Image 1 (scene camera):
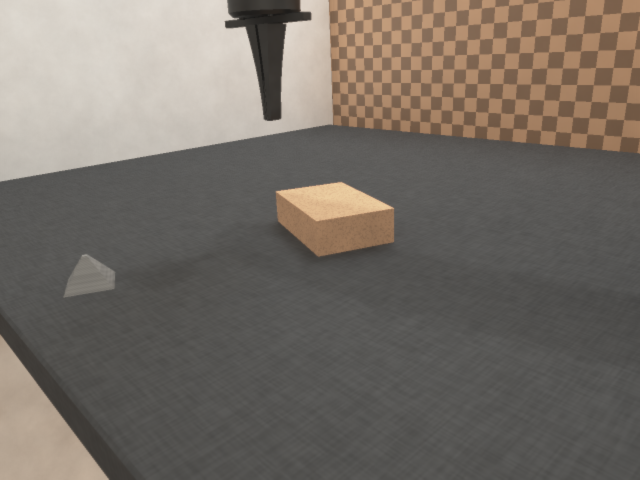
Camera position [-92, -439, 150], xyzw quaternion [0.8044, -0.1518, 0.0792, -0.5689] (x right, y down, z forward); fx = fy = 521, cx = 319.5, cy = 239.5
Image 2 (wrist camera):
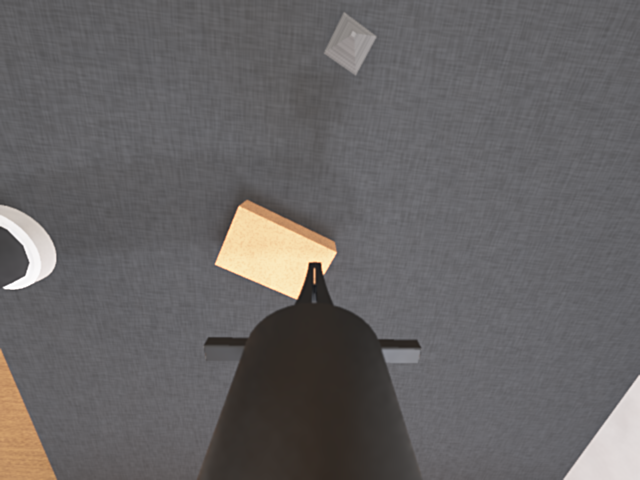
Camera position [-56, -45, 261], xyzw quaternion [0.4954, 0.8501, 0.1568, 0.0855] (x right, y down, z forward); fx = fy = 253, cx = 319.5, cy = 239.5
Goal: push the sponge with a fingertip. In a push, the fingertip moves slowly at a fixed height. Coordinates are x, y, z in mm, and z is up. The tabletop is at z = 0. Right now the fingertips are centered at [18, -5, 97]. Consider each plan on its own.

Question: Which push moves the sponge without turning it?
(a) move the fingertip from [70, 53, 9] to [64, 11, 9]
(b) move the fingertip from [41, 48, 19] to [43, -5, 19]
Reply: (a)

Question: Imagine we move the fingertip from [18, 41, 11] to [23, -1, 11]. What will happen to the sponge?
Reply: It slides, and turns counterclockwise by about 15° (seen from above).

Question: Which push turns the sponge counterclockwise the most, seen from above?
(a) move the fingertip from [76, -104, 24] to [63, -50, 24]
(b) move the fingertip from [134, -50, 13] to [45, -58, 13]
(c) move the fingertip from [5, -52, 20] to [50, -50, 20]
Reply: (c)

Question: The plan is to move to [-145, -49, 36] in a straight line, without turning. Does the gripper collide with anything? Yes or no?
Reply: No

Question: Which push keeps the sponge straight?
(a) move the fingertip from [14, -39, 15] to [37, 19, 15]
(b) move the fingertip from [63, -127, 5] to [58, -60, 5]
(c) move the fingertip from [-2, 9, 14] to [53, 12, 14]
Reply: (b)

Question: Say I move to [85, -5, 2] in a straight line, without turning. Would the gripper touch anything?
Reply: Yes

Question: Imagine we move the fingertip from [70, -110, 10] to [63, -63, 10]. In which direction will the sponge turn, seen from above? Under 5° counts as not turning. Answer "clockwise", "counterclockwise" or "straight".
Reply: straight

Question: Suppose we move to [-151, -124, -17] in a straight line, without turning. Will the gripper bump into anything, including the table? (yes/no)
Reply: yes

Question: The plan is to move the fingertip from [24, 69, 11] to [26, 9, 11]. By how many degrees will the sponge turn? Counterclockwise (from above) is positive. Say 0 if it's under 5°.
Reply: 10
